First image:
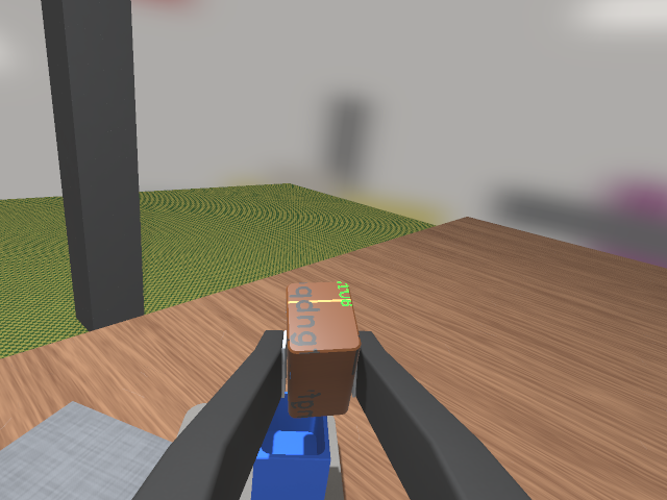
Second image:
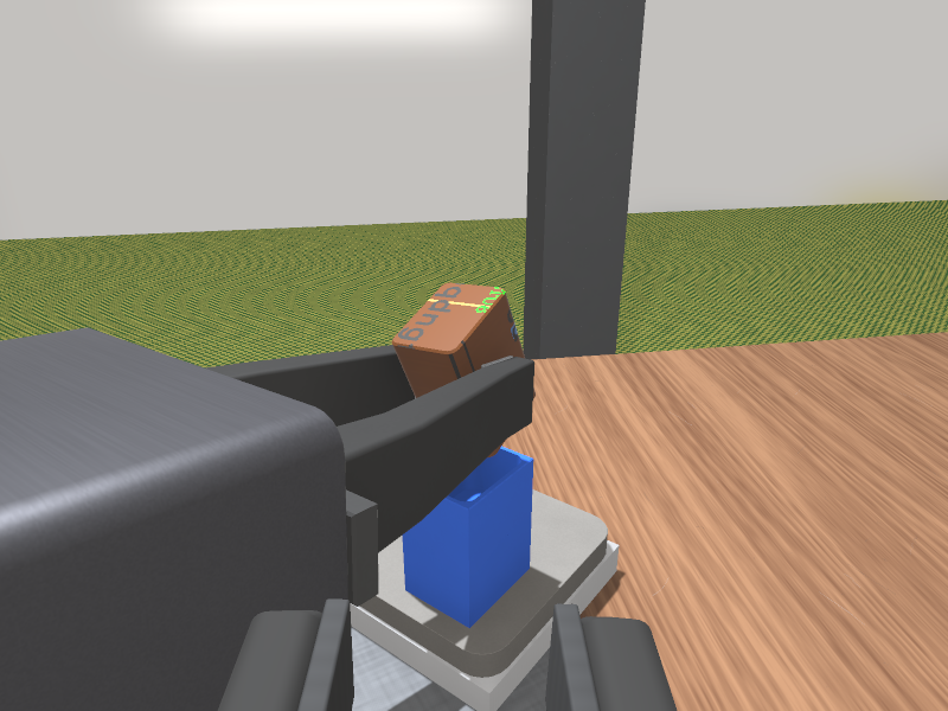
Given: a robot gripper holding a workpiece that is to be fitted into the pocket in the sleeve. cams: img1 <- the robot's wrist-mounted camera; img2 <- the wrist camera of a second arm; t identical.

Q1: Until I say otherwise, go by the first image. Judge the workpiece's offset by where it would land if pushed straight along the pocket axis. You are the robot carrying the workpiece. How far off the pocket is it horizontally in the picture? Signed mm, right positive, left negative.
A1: +7.1 mm
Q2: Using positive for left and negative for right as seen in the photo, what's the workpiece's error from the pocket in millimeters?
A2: -7.1 mm
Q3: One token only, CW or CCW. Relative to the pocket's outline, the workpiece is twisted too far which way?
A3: CCW
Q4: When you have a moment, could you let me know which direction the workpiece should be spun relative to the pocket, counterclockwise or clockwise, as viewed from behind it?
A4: Clockwise
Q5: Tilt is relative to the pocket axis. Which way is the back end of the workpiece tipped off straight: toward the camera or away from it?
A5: The back end is tipped toward the camera.
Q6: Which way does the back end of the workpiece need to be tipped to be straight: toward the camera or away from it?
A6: The back end needs to be tipped away from the camera.
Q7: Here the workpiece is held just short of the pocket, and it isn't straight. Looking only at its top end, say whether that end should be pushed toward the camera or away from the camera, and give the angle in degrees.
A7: Away from the camera, 20°
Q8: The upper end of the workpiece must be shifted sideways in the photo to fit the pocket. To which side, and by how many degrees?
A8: Right, 2°
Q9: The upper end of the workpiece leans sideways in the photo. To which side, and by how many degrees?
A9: Left, 2°
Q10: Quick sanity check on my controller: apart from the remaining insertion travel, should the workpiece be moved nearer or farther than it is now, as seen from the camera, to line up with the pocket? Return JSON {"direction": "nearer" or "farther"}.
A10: {"direction": "nearer"}
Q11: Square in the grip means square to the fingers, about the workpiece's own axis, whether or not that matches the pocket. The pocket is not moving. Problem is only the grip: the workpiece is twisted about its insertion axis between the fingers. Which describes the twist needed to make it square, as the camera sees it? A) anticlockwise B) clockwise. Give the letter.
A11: B
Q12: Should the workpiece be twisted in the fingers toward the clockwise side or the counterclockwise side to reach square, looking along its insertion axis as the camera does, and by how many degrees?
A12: the clockwise side, 4 degrees
